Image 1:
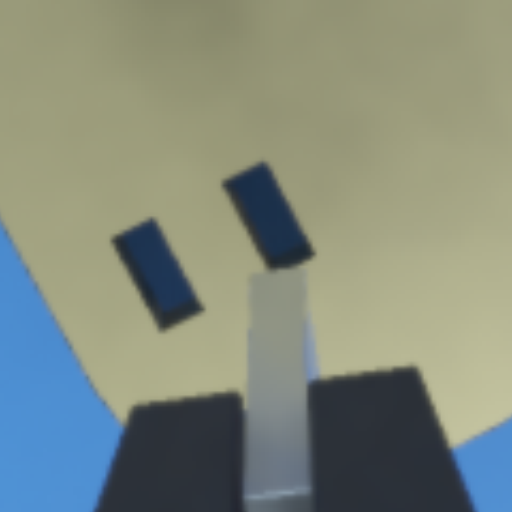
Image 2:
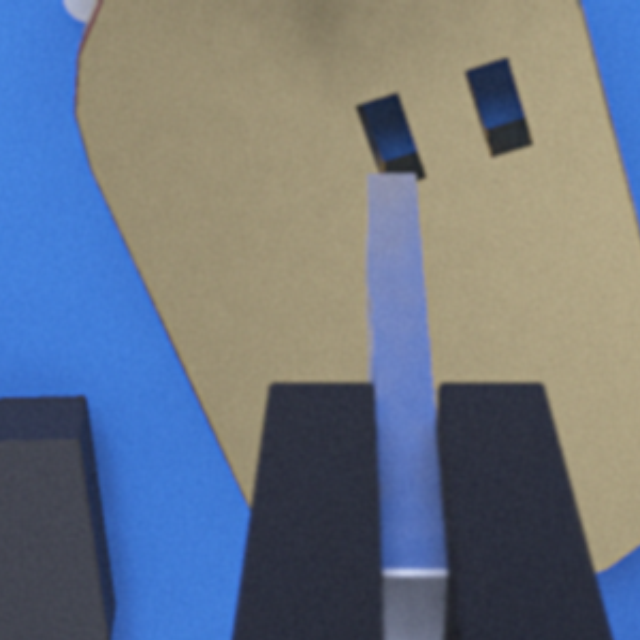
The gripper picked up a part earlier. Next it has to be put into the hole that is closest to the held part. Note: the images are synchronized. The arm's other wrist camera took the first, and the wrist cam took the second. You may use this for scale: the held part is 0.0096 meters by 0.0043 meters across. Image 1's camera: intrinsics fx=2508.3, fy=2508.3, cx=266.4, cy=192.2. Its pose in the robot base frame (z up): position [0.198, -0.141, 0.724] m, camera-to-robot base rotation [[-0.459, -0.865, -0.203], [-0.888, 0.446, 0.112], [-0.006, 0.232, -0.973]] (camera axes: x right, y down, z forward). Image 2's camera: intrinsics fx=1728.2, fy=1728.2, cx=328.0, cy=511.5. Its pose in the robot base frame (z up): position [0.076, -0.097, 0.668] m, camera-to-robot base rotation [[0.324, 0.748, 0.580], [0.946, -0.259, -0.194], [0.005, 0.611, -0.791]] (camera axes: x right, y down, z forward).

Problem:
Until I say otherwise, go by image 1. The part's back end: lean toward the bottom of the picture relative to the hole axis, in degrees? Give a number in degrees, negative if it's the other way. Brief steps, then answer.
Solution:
Leading end at (285, 327)
30 mm back along its center line: (287, 446)
If it were straight, that would be at (286, 452)
The difference has a component of 6.3 px toward the top of the picture
At about 13.95 px/mm, that's 6.3 / 13.95 = 0.5 mm
Its back end leans asin(0.5 / 30) = 1° that way, so its leading end points toward the bottom of the picture
Answer: -1
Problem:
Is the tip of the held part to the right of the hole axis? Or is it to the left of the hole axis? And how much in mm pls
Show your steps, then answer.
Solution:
Leading end at (285, 327), hole at (268, 219)
Gap along the axis ≈ 22.8 mm
Pushed straight in, it lands at (285, 253)
Its miss has a component of 16.7 px to the right
Scale that way ≈ 11.31 px/mm
Offset = 16.7 / 11.31 = 1.5 mm
Answer: Right, 1.5 mm
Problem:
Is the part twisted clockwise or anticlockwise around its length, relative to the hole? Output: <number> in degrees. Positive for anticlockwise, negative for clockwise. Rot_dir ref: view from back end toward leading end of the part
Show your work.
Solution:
Across its leading end, its midline runs from (259, 331) to (312, 323)
Matched to the hole, that would run from (261, 339) to (309, 315)
So it's rolled about 19° clockwise
Answer: -19
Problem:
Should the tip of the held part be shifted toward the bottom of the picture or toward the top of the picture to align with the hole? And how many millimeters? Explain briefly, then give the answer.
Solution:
Leading end at (285, 327), hole at (268, 219)
Gap along the axis ≈ 22.8 mm
Pushed straight in, it lands at (285, 253)
Its miss has a component of 34.5 px toward the bottom of the picture
Scale that way ≈ 10.96 px/mm
Offset = 34.5 / 10.96 = 3.1 mm
Answer: Up, 3.1 mm
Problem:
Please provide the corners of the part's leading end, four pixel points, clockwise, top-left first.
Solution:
(250, 273), (303, 265), (320, 380), (268, 388)
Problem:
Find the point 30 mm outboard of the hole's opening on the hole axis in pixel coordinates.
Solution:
(266, 314)
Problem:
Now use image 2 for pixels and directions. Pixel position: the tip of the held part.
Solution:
(389, 222)
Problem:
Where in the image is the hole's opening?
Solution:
(391, 142)
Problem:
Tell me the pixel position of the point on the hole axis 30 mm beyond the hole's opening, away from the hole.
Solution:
(403, 296)
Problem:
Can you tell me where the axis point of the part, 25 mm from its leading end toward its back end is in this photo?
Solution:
(398, 382)
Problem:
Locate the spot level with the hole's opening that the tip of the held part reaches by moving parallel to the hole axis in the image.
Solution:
(382, 111)
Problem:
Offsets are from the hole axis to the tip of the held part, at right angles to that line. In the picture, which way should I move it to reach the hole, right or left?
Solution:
right
